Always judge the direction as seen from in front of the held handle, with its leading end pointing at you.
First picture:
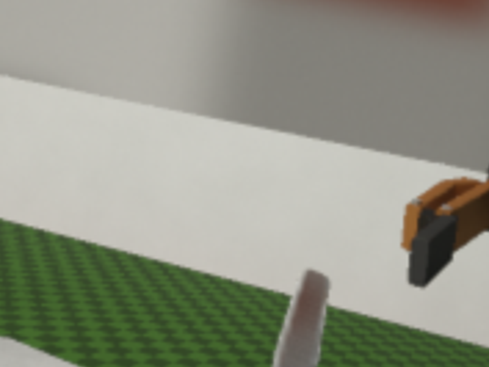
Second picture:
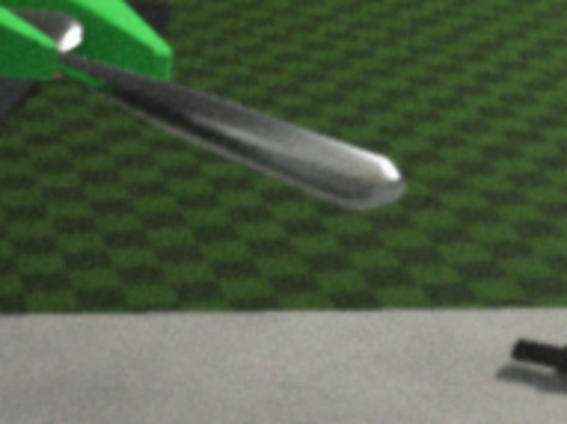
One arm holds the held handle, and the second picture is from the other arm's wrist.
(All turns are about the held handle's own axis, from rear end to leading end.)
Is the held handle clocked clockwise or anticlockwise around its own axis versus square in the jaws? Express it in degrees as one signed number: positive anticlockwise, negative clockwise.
23
